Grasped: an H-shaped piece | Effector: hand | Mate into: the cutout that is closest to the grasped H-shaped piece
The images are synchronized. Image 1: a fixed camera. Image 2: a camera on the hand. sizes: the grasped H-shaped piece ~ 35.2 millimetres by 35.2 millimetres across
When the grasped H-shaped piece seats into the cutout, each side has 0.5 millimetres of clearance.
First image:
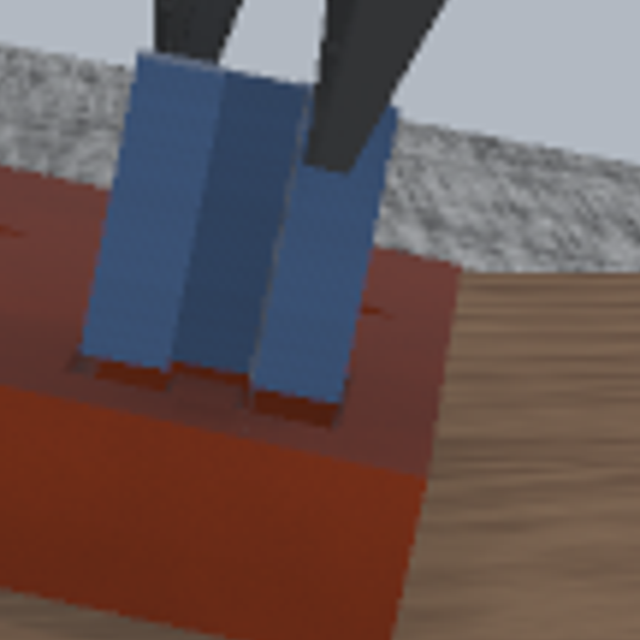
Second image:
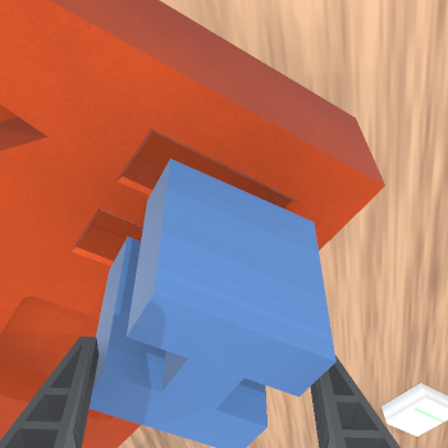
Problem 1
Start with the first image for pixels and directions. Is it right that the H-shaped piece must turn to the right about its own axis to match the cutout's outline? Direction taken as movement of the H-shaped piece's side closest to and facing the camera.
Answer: no
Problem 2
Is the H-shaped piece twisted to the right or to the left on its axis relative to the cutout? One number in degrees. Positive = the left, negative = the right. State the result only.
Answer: -6
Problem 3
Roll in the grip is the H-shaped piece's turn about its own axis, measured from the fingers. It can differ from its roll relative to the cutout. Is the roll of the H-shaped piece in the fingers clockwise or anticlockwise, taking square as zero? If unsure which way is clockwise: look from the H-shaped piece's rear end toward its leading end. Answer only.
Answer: clockwise
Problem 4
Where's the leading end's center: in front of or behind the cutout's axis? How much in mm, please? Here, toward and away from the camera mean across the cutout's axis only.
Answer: in front, 7 mm
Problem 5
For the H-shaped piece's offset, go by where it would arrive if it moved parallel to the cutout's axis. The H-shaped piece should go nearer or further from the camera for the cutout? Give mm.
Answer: Further, 7 mm.
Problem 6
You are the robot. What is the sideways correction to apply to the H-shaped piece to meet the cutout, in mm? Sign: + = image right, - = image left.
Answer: +1 mm
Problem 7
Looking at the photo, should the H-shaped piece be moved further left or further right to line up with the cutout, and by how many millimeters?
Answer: Further right, 1 mm
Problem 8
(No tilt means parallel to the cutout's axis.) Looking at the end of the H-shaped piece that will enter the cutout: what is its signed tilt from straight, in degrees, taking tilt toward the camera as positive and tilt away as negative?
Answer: 7°
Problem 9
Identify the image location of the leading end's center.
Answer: (207, 361)
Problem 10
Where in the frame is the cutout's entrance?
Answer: (214, 368)
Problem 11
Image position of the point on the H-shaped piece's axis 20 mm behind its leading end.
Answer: (236, 220)
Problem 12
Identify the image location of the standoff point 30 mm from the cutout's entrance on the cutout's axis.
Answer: (256, 162)
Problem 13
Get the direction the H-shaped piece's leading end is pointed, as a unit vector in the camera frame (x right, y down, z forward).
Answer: [-0.20, 0.97, 0.12]
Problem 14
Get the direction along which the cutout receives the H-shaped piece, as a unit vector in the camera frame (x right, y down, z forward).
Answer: [-0.20, 0.95, 0.24]
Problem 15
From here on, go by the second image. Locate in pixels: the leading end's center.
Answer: (207, 247)
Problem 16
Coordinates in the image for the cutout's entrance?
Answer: (182, 227)
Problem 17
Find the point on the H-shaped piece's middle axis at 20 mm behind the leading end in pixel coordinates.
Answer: (205, 308)
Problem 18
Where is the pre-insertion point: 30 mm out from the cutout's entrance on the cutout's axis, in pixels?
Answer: (191, 328)
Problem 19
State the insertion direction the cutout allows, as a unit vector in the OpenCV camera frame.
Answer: [-0.07, -0.74, 0.67]
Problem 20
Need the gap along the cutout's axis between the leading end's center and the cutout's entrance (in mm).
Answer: 2 mm
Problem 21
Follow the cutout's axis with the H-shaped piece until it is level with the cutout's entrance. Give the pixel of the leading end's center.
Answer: (206, 239)
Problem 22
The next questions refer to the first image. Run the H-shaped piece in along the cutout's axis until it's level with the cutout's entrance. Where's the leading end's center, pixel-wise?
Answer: (204, 378)
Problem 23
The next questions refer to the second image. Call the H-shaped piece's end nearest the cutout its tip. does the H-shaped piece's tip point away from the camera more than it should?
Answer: yes
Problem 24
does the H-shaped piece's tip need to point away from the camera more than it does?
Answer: no
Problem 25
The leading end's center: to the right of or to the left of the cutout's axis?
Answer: right
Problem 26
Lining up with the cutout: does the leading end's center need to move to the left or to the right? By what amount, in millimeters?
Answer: left, 5 mm
